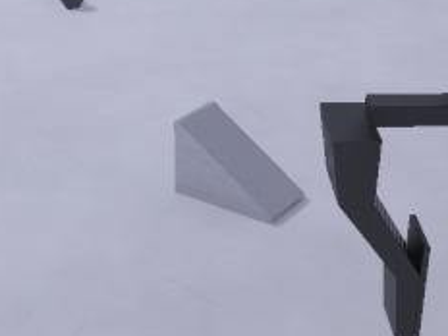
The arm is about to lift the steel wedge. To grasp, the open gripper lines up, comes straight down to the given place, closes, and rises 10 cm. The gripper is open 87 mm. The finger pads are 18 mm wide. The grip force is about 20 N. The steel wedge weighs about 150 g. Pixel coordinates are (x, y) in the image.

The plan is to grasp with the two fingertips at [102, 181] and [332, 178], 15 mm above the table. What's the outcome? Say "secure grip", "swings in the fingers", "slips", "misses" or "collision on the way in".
slips
